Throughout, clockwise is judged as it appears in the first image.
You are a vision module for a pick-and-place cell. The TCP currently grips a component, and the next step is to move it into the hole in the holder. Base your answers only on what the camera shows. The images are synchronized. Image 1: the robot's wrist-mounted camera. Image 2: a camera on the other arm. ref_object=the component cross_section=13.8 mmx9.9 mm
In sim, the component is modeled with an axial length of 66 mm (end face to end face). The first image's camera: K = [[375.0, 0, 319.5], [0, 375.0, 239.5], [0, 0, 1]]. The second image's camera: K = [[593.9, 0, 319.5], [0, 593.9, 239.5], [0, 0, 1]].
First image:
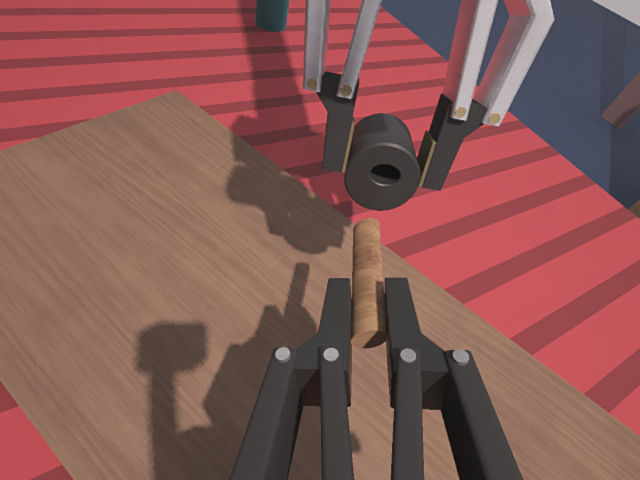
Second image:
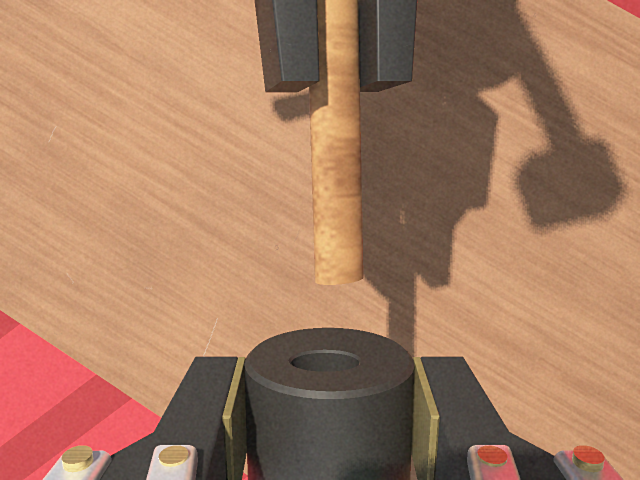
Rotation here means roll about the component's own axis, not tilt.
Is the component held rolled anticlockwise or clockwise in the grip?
Anticlockwise

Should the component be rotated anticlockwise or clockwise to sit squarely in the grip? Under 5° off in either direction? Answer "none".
Clockwise
